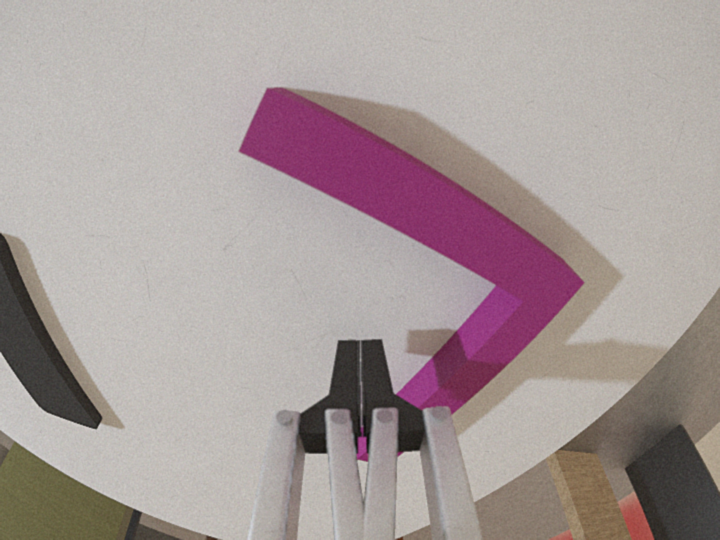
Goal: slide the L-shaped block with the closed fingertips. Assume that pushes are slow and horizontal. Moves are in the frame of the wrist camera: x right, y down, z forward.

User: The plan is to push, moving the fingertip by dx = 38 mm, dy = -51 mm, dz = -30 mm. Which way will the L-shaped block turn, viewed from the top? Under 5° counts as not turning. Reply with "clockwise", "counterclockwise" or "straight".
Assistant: clockwise

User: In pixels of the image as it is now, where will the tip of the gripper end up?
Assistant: (495, 193)

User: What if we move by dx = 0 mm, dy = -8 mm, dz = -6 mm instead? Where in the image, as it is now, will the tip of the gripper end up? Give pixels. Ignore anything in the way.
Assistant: (360, 335)

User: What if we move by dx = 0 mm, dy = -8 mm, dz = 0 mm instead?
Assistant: (360, 330)
